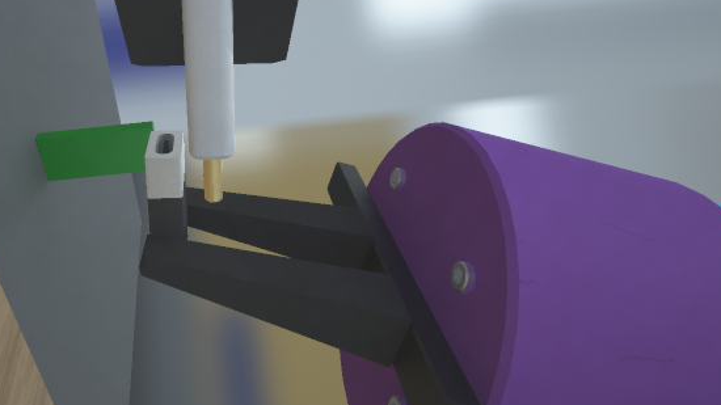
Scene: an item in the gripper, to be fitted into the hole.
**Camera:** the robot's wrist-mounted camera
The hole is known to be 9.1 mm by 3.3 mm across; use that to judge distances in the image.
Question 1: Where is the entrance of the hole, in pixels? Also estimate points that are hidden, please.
[165, 143]
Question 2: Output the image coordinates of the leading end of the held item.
[213, 188]
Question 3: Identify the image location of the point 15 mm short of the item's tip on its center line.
[209, 87]
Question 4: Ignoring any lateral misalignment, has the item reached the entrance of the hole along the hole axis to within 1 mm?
no
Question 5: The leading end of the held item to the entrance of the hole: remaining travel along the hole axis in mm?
4.0 mm
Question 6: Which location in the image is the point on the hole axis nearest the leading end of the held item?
[163, 123]
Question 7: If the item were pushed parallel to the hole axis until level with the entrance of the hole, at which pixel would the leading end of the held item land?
[214, 212]
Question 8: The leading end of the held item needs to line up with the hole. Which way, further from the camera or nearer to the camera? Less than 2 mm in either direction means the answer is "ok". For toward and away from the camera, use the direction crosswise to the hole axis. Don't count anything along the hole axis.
further
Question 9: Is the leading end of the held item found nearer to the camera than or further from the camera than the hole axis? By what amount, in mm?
24.8 mm nearer
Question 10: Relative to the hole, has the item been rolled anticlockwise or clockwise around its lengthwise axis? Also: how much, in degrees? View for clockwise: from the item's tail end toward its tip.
0°
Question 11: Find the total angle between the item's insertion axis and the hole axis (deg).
0
